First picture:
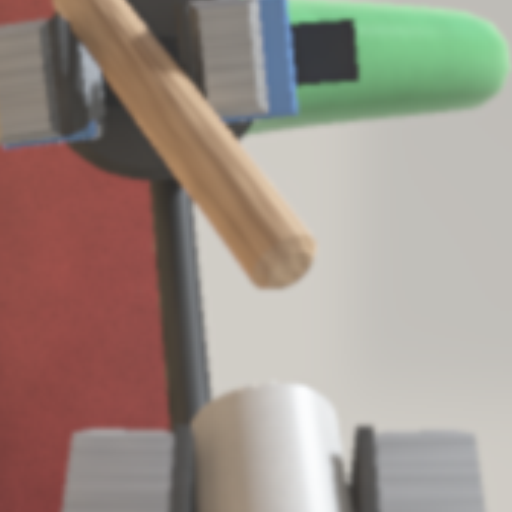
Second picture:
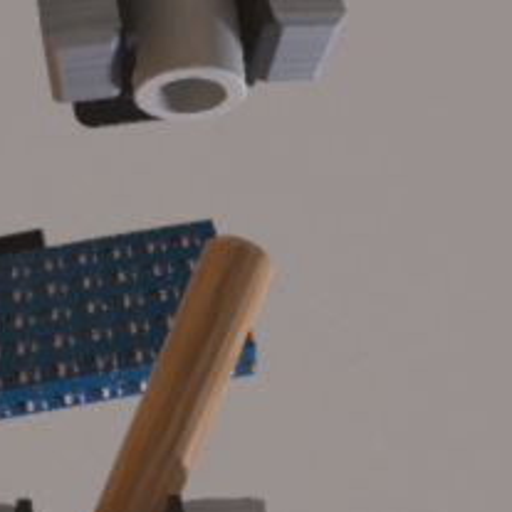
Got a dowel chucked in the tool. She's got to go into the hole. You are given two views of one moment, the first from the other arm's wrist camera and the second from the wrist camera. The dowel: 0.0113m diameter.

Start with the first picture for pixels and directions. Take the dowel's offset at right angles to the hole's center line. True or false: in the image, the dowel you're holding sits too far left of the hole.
False
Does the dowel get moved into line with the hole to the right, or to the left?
left
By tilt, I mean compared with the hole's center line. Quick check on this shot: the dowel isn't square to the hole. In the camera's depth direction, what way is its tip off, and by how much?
Away from the camera, 9°
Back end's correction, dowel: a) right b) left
a
